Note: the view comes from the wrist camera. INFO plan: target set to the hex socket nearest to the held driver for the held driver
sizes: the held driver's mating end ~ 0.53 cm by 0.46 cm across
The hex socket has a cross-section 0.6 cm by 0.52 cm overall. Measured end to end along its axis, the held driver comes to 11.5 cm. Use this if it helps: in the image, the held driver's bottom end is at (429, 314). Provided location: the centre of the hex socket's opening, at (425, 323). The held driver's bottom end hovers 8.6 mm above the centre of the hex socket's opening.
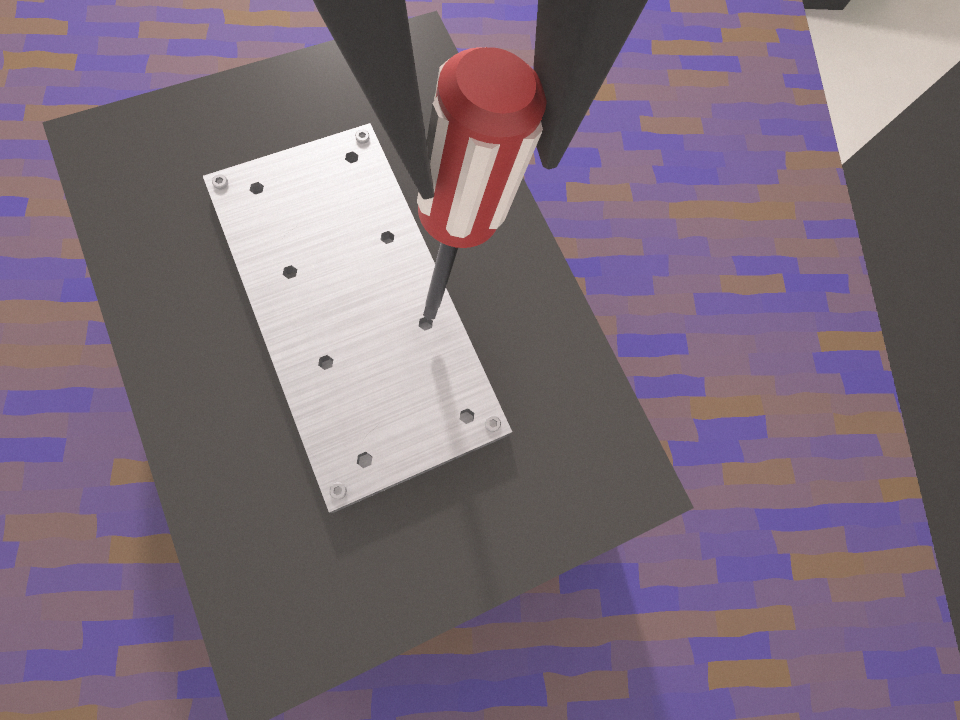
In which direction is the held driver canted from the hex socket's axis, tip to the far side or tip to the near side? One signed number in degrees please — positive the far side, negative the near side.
-3
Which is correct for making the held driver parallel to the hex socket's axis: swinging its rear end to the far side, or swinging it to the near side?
near side
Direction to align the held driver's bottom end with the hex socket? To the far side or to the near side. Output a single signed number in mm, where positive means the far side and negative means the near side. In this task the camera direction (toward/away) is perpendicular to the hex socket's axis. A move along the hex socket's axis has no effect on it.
-0.6
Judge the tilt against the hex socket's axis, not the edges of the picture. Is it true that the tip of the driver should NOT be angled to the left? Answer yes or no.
yes
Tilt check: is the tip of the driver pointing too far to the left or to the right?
left
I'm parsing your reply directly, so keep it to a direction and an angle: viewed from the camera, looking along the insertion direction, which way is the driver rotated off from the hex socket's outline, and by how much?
clockwise 9°
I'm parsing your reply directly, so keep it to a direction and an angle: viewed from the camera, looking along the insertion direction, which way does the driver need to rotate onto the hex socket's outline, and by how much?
counterclockwise 9°
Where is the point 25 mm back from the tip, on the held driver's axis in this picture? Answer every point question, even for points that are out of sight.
(438, 284)
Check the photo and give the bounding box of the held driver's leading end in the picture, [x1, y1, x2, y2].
[423, 308, 436, 320]
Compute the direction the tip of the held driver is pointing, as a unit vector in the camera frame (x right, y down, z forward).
[-0.19, 0.32, 0.93]
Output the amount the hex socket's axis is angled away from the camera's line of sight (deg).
19
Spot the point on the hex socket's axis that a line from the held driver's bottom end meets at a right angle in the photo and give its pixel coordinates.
(425, 315)
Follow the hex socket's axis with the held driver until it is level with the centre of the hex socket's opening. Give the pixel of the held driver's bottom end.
(429, 322)
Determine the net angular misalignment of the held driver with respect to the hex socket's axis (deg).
6
